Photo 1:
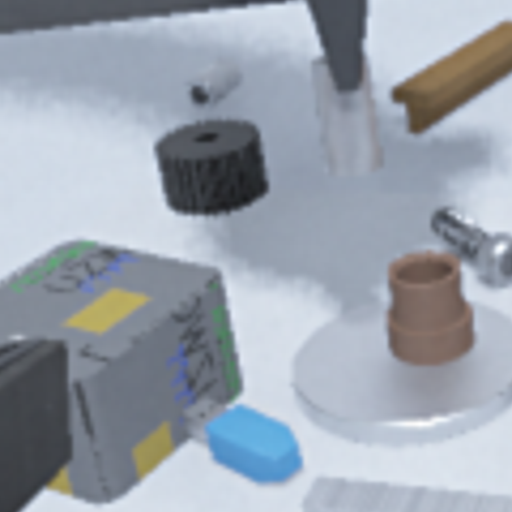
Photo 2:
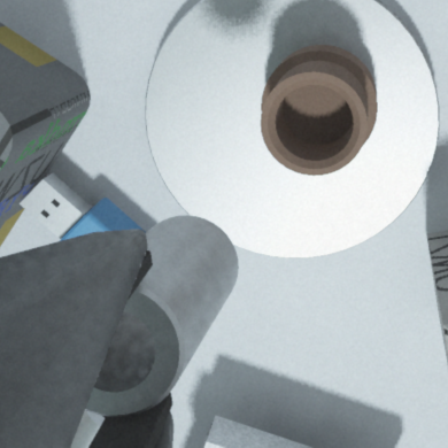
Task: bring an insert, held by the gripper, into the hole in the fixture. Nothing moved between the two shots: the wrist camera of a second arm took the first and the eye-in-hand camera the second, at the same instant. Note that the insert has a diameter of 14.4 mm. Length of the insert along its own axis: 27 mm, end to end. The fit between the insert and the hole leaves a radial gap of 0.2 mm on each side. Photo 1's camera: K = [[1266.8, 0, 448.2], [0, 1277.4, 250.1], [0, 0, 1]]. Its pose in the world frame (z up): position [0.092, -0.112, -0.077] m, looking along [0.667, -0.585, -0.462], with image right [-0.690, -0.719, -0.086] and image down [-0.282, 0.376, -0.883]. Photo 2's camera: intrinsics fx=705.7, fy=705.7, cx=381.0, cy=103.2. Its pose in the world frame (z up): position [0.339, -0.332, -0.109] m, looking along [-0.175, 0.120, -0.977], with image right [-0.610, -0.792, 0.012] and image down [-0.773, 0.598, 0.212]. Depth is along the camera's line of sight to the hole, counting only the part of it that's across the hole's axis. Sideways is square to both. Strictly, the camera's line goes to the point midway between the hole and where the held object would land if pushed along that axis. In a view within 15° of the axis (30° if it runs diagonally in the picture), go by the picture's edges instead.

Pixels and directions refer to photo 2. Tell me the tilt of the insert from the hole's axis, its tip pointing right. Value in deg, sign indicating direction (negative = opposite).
4

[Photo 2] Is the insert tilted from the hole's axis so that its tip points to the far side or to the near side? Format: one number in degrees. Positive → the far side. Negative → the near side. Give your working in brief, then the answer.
Tip at [187, 265]
20 mm back along its center line: [137, 322]
If it were straight, that would be at [140, 344]
The difference has a component of 17.5 px to the near side
At about 8.12 px/mm, that's 17.5 / 8.12 = 2.2 mm
Its rear end leans asin(2.2 / 20) = 6° that way, so its tip points to the far side
So: 6

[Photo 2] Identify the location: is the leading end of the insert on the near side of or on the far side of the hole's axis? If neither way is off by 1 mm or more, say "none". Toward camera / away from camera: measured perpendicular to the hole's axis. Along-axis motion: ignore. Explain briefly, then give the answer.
Photo 2: tip at [187, 265], hole at [313, 124]
Photo 1: tip at [354, 167], hole at [424, 268]
Let g be the gap along the axis, d the offset away from photo 2's camera, and s the offset to the right in photo 2
s ≈ -8.4 mm
In photo 2 it looks 24.1 mm out along the axis: 0.25 g + 0.96 d + 0.12 s = 24.1
In photo 1 it looks 26.1 mm out along the axis: 0.88 g - 0.43 d - 0.19 s = 26.1
Solving: g = 36.0 mm, d = 16.8 mm
So: Far side

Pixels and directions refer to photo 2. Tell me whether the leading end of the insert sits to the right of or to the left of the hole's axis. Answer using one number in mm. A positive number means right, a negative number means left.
-8.4

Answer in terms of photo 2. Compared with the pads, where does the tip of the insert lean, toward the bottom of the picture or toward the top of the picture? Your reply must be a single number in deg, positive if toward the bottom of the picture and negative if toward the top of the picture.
7
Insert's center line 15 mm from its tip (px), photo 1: [345, 108]
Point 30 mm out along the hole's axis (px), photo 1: [413, 164]
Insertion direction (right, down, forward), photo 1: [0.09, 0.88, 0.46]
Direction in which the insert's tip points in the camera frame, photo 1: [0.11, 0.93, 0.35]
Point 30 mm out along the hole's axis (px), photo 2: [296, 175]
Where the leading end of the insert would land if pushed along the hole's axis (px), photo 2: [236, 182]
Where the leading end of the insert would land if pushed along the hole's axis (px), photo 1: [370, 295]

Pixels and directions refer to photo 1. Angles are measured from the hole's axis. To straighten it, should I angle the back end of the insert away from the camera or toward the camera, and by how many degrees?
Toward the camera, 7 degrees
